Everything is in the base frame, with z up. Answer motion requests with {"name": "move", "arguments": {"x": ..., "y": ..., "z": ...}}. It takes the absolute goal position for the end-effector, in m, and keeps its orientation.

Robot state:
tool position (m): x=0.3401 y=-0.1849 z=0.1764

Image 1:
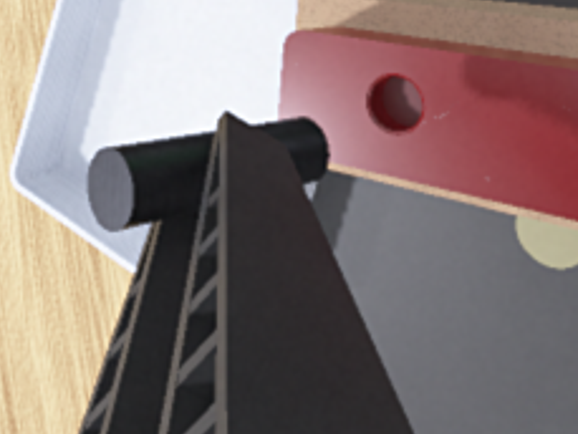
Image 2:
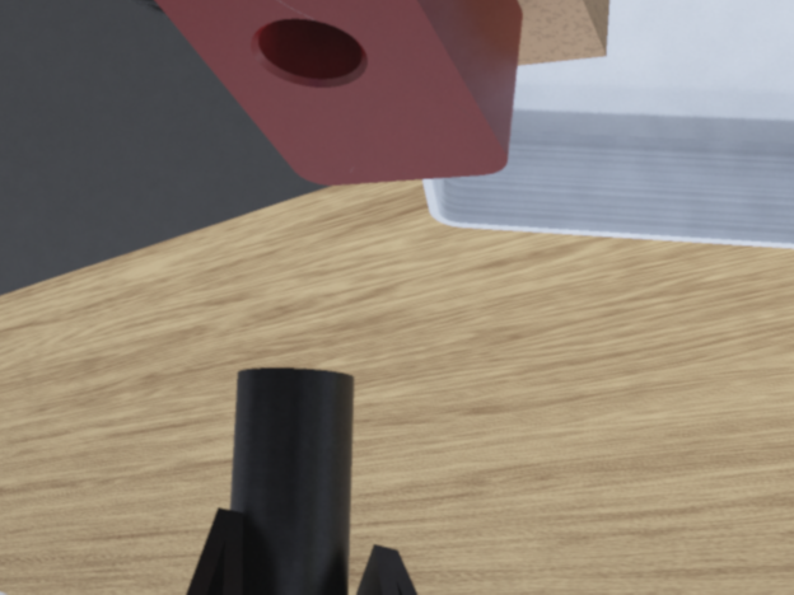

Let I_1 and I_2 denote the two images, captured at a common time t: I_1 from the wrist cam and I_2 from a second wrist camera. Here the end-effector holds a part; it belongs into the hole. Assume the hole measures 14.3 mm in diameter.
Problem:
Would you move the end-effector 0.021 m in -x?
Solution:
{"name": "move", "arguments": {"x": 0.3191, "y": -0.1849, "z": 0.1764}}

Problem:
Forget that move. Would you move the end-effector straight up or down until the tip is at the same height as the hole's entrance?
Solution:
{"name": "move", "arguments": {"x": 0.3401, "y": -0.1849, "z": 0.1323}}
